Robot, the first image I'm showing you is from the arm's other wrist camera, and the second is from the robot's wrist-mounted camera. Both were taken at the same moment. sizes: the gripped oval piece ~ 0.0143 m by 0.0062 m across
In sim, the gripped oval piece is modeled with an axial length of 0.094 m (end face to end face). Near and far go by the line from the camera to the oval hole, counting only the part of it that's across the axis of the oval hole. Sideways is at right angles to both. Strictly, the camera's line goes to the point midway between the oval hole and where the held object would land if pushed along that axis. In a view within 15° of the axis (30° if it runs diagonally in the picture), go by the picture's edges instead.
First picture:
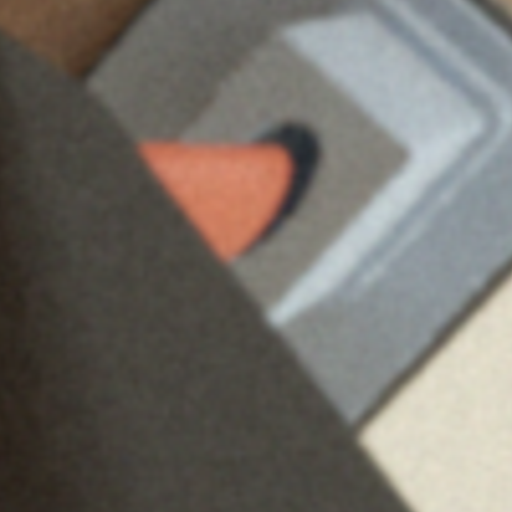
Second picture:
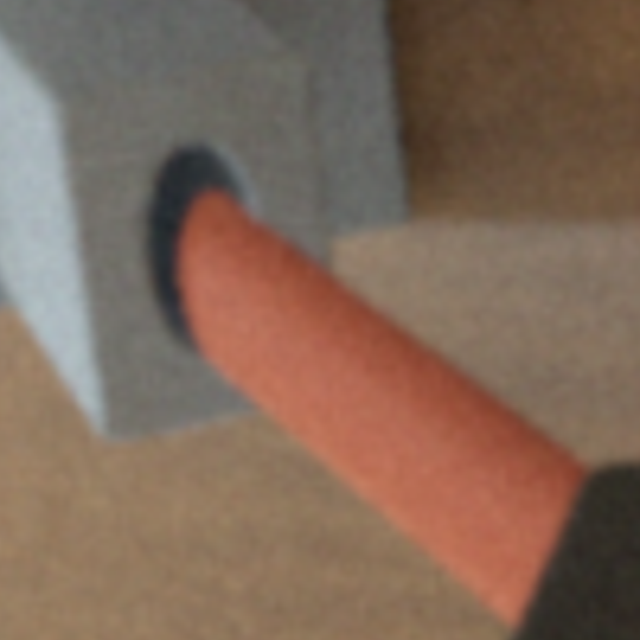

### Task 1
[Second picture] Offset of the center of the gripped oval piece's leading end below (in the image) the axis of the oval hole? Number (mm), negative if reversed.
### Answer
0

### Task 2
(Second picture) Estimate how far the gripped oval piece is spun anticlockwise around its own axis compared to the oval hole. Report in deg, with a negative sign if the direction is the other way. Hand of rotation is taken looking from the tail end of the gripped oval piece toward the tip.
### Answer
3

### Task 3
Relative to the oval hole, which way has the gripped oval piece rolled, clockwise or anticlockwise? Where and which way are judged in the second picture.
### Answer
Anticlockwise

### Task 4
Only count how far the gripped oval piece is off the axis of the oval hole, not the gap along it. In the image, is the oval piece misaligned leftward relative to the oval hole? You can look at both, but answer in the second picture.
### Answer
Yes

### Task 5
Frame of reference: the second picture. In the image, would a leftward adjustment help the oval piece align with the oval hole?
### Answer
No

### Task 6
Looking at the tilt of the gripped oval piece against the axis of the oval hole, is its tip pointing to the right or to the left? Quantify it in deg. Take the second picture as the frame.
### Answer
7° left

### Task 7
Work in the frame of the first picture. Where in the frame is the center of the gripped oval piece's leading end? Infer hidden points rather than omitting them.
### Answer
x=235, y=208

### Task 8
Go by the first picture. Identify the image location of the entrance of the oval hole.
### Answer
x=255, y=190

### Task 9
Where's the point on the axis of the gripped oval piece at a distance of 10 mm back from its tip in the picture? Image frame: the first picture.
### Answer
x=200, y=210

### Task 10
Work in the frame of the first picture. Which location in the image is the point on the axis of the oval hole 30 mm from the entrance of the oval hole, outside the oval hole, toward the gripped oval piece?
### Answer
x=169, y=228

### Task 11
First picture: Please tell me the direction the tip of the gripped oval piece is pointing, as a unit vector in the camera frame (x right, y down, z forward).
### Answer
[0.44, -0.03, 0.90]

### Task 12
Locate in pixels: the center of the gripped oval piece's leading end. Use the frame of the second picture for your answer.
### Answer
x=226, y=285

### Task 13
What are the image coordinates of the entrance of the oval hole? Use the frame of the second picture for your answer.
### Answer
x=205, y=250

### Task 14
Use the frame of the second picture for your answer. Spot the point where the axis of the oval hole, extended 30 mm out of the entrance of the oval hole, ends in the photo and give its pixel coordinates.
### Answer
x=323, y=387

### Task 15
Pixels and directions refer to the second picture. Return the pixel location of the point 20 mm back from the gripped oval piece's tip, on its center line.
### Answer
x=341, y=378

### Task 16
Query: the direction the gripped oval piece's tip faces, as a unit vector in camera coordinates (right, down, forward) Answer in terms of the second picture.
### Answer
[-0.49, -0.28, 0.83]

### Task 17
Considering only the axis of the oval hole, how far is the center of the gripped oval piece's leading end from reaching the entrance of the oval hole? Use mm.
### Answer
9 mm

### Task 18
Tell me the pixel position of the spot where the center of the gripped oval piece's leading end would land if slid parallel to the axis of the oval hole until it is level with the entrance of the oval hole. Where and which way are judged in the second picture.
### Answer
x=195, y=248

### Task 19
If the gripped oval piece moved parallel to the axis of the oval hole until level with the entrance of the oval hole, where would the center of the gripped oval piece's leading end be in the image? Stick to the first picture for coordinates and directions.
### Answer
x=258, y=198

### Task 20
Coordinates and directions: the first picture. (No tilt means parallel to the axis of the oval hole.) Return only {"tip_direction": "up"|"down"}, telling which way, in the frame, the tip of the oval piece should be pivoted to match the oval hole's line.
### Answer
{"tip_direction": "up"}
